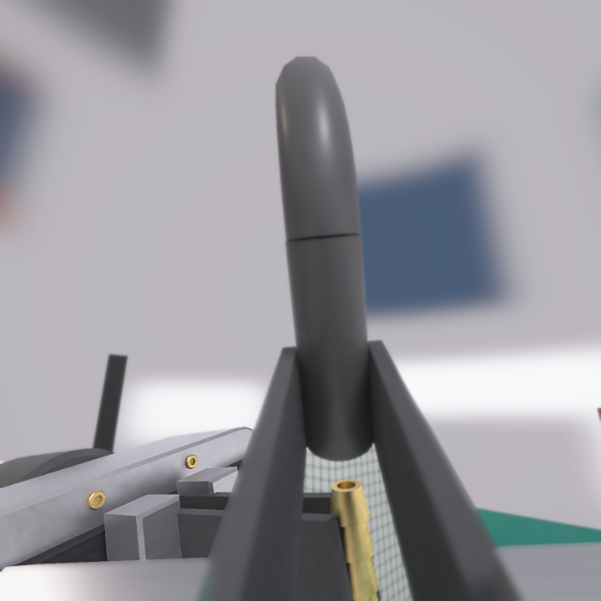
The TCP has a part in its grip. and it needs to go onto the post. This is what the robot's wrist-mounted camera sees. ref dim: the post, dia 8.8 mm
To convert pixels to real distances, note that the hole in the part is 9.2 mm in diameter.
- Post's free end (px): (346, 485)
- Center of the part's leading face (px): (339, 440)
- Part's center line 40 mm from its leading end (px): (324, 256)
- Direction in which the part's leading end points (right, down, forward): [0.09, 0.98, 0.19]
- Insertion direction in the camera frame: [0.11, 0.98, -0.15]
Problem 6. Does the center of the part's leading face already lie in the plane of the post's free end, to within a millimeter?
No
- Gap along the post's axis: 10.9 mm
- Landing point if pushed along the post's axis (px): (345, 493)
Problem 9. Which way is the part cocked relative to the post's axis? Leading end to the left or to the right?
Left
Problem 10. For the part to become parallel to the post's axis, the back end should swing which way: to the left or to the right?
Left
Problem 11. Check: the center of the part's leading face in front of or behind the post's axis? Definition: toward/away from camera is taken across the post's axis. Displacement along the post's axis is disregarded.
In front
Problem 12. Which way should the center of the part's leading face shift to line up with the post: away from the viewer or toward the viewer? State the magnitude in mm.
Away, 4.2 mm
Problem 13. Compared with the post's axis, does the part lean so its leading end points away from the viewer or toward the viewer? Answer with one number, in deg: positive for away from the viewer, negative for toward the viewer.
20
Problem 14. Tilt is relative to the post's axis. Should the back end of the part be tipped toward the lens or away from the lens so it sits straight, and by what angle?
Away from the lens, 20°
